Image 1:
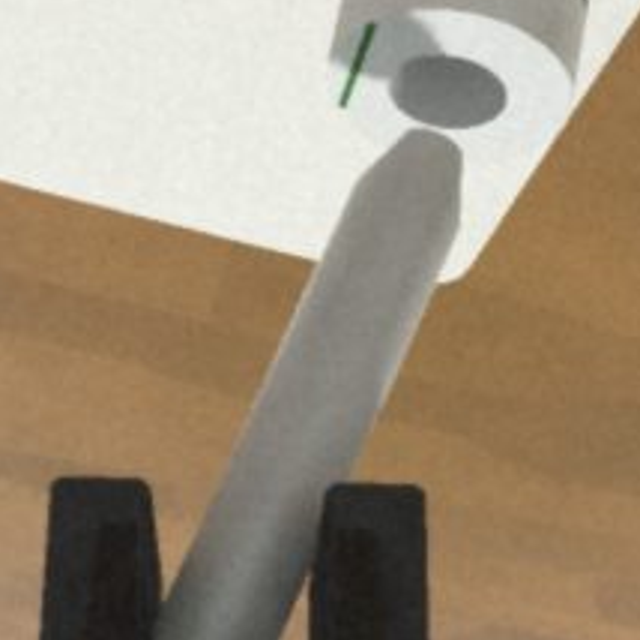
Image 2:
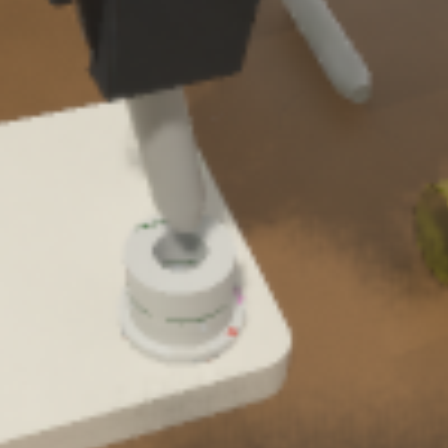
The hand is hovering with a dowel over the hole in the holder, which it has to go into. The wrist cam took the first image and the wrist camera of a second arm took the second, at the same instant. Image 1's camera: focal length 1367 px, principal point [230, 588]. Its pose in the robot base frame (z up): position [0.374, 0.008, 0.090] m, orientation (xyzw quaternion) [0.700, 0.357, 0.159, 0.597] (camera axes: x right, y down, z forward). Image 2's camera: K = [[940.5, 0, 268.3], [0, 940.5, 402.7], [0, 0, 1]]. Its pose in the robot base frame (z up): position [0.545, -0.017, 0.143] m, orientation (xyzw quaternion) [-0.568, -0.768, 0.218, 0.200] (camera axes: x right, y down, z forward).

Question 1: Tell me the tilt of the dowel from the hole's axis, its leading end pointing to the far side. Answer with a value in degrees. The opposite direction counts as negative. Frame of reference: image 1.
-5

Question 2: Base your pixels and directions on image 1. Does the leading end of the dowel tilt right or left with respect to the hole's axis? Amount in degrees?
12° right

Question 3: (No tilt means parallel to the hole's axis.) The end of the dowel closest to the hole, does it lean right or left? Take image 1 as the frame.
It leans right.

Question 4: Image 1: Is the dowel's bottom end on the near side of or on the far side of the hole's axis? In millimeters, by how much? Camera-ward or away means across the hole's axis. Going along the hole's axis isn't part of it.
1 mm to the near side

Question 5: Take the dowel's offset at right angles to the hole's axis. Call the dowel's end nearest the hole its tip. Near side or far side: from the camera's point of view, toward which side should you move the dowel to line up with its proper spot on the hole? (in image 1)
Far side
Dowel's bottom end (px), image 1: [433, 146]
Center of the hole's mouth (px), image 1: [447, 93]
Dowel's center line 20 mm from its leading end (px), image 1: [326, 387]
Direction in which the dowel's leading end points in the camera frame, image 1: [0.41, -0.91, 0.12]
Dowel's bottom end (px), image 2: [186, 223]
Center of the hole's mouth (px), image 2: [180, 250]
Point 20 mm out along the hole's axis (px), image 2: [177, 157]
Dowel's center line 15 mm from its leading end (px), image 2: [166, 143]
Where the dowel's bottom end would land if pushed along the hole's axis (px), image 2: [186, 247]
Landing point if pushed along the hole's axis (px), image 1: [445, 82]
